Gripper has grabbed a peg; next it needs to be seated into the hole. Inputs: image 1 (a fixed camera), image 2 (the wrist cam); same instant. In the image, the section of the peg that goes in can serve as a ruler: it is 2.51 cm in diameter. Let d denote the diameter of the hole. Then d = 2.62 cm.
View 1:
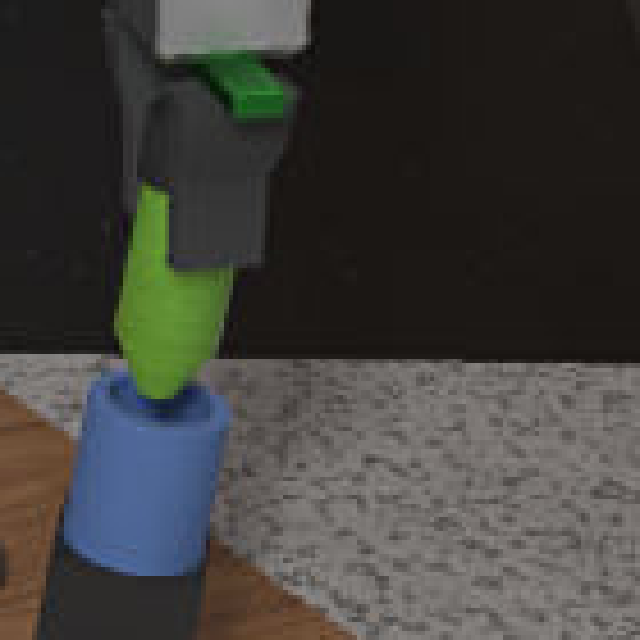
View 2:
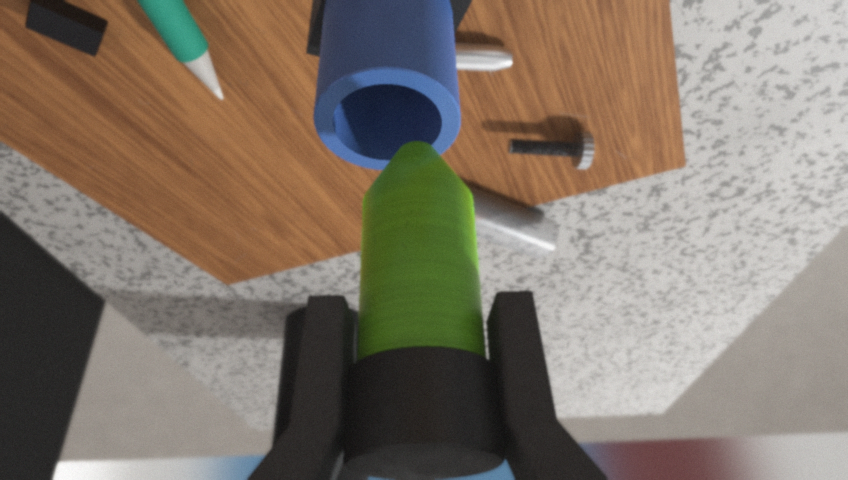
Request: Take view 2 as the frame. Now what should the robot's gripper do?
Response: Shift the peg 7 mm to the left and 4 mm toward the viewer. Then guide it straight in.
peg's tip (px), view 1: (156, 391)
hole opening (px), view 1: (160, 400)
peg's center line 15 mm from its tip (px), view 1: (167, 334)
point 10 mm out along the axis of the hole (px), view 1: (167, 363)
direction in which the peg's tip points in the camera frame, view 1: [-0.14, 0.94, 0.31]
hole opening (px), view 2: (387, 125)
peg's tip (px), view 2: (416, 153)
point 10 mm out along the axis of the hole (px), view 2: (387, 157)
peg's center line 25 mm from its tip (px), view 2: (418, 241)
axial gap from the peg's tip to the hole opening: 6 mm
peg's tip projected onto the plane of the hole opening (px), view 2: (416, 136)
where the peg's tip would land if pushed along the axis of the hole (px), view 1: (152, 412)
